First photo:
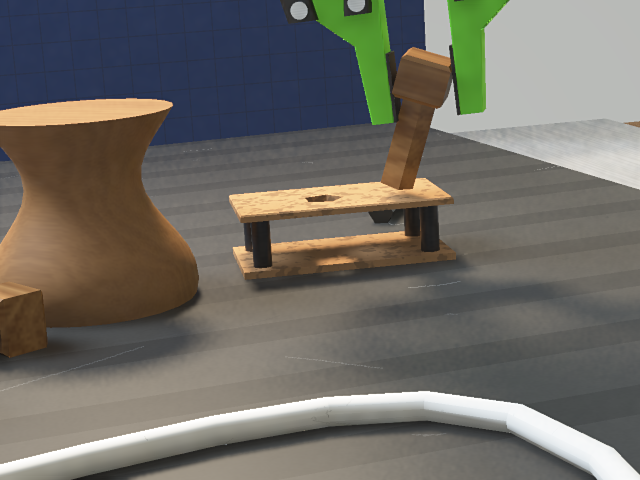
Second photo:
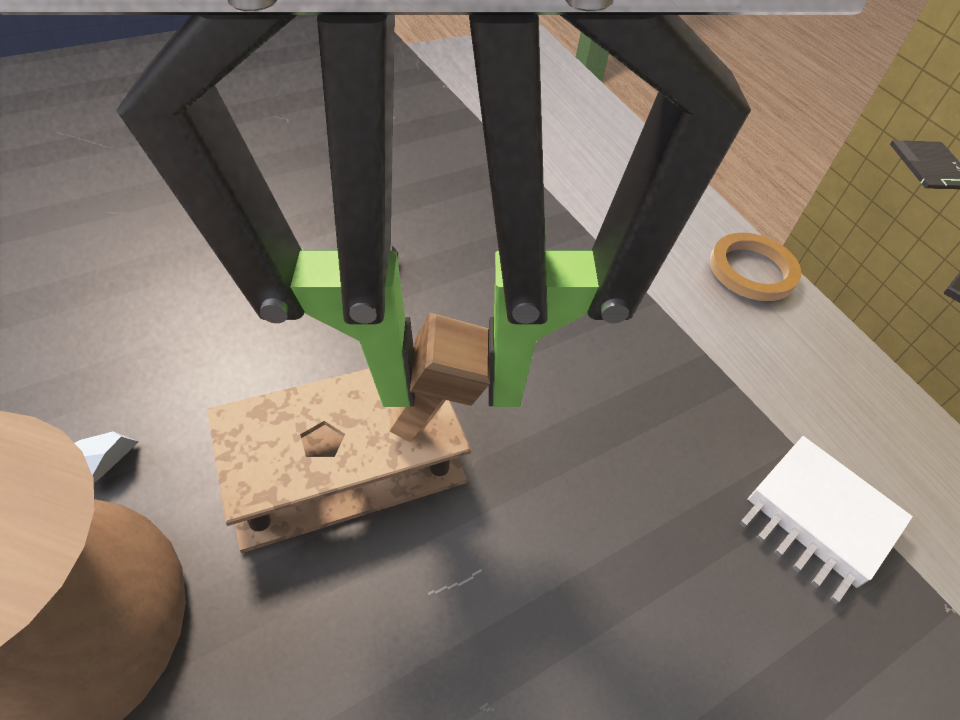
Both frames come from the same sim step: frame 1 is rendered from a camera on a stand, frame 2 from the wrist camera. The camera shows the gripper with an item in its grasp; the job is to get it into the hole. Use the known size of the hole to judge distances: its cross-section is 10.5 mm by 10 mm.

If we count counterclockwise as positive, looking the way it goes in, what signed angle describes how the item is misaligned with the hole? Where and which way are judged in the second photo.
-21.5°

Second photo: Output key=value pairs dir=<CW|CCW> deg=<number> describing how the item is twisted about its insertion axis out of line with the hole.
dir=CW deg=21.5
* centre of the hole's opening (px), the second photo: (322, 440)
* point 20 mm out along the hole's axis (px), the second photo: (312, 390)

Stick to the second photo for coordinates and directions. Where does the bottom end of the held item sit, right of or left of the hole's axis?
right

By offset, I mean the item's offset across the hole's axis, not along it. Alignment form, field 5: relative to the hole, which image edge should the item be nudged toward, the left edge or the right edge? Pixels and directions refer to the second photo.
Left edge

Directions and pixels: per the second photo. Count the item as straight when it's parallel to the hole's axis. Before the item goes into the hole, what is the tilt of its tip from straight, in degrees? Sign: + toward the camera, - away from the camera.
-8.2°

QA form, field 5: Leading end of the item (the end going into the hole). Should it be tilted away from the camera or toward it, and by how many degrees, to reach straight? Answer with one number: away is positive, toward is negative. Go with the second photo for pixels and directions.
-8.2°
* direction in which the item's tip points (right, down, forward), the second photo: [-0.39, 0.51, 0.77]
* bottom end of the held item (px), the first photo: (396, 184)
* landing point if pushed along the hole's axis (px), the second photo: (405, 430)
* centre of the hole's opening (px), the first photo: (323, 198)
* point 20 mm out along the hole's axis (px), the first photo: (318, 124)
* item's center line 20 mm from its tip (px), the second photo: (434, 383)

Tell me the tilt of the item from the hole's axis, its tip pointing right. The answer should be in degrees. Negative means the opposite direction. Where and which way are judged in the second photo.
-16.9
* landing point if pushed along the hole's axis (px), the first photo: (396, 194)
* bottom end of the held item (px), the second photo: (405, 424)

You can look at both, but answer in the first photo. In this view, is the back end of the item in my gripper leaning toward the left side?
No

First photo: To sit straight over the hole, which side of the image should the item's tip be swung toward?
Right

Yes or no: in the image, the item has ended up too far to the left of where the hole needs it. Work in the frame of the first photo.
No
